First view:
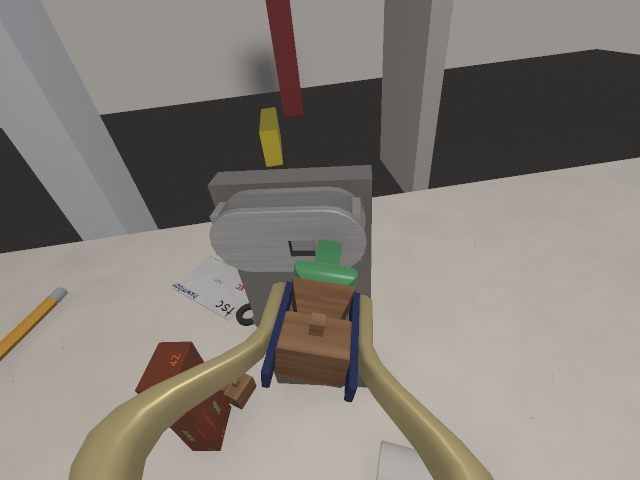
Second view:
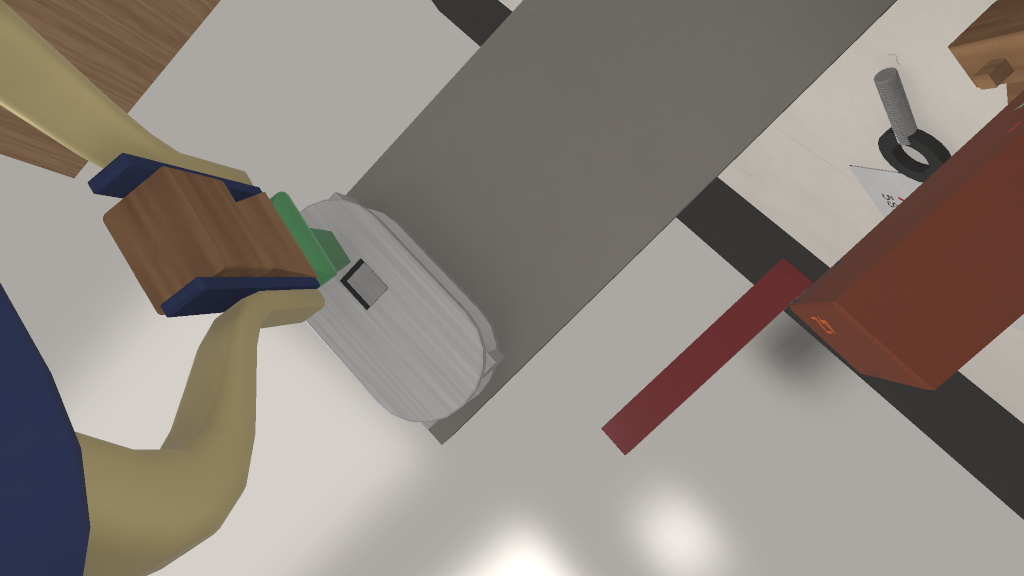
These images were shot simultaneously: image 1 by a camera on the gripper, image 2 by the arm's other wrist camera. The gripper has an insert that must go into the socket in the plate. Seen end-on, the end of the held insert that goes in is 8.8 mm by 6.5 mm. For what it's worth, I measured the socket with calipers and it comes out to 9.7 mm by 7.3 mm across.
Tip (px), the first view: (329, 247)
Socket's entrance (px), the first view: (302, 248)
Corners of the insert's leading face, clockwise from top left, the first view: (319, 239), (341, 242), (339, 255), (317, 251)
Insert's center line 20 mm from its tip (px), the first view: (323, 285)
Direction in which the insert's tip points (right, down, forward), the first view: [0.12, -0.61, 0.78]
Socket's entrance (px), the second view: (363, 284)
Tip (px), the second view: (331, 254)
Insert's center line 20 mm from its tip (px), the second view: (281, 250)
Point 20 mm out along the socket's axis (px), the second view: (318, 282)
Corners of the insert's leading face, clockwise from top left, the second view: (312, 247), (332, 232), (350, 261), (331, 276)
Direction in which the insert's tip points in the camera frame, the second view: [0.18, -0.02, 0.98]
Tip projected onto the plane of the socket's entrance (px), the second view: (332, 254)
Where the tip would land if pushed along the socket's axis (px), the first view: (329, 246)
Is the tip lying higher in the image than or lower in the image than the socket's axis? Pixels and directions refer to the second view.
Higher
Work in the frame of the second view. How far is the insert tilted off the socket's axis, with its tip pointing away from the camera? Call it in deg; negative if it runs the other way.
0
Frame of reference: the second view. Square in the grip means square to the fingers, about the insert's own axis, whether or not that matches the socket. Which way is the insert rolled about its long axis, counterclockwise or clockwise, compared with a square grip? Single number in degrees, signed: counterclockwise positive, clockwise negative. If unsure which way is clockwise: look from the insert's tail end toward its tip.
0
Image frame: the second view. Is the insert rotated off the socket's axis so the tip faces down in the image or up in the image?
Up
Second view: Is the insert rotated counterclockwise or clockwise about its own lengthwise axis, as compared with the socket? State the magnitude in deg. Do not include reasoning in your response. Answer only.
11° clockwise
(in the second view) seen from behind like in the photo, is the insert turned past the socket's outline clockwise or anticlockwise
clockwise
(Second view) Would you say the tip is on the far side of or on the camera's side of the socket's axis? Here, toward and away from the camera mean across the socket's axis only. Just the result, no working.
Far side
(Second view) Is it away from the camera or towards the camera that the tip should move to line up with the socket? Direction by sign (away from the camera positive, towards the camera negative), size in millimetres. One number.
-9
